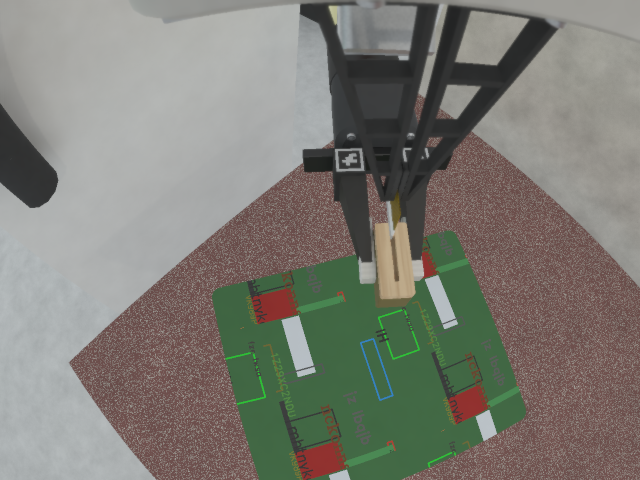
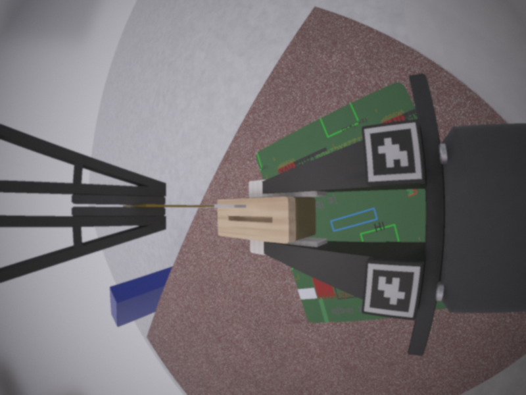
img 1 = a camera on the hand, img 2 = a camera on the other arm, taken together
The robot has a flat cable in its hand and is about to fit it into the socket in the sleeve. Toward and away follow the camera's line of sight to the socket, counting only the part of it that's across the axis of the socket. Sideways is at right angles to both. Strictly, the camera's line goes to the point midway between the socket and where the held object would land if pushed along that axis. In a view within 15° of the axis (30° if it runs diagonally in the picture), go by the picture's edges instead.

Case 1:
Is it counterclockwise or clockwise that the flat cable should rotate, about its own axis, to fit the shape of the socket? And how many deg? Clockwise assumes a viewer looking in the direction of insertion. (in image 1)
0 degrees
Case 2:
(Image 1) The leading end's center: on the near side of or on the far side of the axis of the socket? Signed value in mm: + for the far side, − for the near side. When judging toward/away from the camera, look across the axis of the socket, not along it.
7.7
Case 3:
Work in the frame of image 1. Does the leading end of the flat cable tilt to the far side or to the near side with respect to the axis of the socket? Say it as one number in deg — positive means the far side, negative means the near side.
4
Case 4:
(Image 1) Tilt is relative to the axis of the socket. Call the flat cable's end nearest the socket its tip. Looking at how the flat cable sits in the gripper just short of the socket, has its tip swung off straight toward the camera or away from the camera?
Its tip has swung 4° away from the camera.
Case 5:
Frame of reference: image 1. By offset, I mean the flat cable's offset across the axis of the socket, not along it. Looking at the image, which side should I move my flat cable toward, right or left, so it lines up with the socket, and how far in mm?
Right, 9.5 mm
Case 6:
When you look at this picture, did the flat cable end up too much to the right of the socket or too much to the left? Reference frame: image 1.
left
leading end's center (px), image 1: (388, 215)
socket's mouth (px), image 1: (394, 257)
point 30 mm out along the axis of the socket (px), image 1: (406, 231)
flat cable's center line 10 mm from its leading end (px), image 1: (391, 205)
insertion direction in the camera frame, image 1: [0.03, 0.42, 0.91]
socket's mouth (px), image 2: (248, 219)
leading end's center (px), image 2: (220, 206)
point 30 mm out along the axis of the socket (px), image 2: (184, 224)
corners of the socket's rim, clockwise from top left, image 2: (228, 215), (271, 216), (272, 222), (228, 220)
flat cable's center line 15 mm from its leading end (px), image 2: (174, 206)
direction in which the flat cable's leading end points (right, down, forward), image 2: [0.67, 0.02, 0.74]
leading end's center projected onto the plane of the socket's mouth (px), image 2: (269, 205)
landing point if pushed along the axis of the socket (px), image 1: (381, 238)
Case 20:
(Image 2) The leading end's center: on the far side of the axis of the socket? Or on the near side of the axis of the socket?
near side
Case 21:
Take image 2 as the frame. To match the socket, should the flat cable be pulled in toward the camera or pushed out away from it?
Pushed out
